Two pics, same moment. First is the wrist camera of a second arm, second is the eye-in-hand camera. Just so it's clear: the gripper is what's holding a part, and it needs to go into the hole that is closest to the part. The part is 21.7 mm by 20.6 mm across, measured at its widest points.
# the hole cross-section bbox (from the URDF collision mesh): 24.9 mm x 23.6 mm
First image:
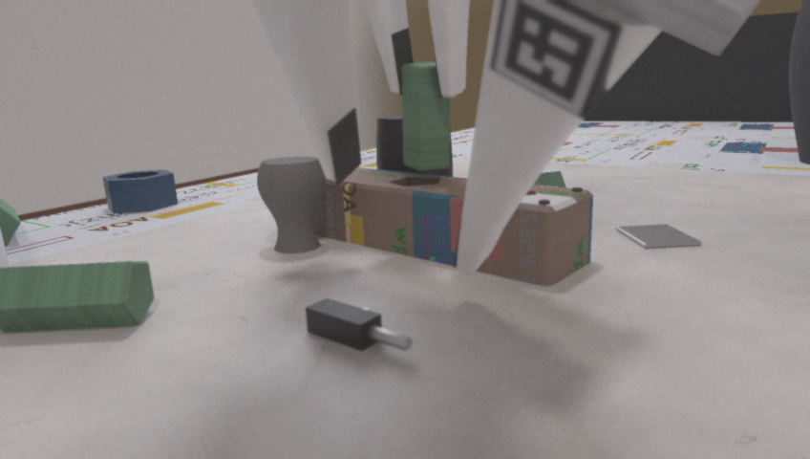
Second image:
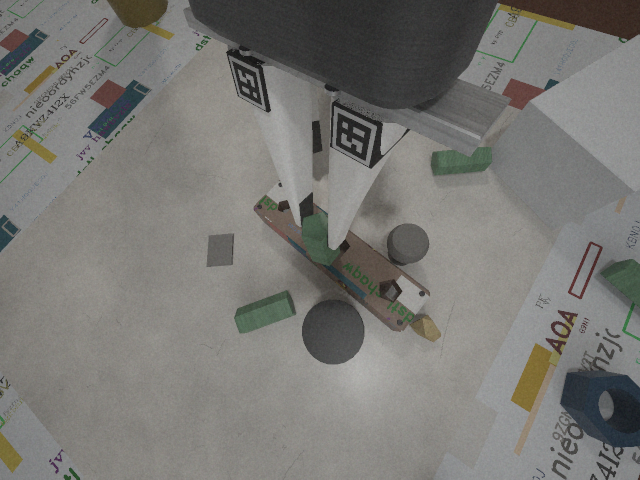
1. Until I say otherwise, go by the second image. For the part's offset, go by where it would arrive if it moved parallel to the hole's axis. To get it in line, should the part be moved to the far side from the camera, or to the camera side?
To the far side from the camera, 5.6 mm.
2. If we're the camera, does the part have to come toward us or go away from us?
away from us
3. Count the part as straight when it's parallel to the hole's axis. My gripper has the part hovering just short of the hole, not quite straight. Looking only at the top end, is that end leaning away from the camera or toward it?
Away from the camera.
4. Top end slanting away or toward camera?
away
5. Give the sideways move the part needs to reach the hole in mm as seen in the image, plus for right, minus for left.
+7.6 mm
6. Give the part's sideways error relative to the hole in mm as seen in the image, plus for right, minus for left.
-7.6 mm
